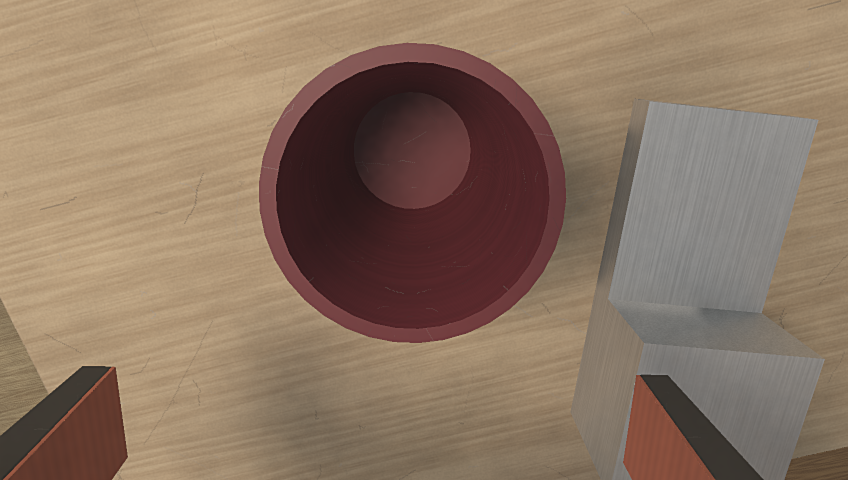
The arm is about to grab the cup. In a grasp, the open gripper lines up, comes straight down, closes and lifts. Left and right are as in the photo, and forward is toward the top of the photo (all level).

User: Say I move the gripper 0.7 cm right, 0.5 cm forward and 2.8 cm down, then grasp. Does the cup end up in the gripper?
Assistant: No

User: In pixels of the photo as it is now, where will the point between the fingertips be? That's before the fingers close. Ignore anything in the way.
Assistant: (410, 335)

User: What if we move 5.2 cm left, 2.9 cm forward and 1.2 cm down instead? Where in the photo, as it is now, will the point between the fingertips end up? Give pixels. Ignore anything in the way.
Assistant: (139, 270)

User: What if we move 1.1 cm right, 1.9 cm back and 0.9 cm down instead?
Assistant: (427, 464)

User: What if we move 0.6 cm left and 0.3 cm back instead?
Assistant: (350, 429)

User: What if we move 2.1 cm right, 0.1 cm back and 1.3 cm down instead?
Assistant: (469, 386)

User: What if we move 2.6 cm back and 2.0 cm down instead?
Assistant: (385, 459)

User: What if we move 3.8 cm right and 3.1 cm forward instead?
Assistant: (566, 281)
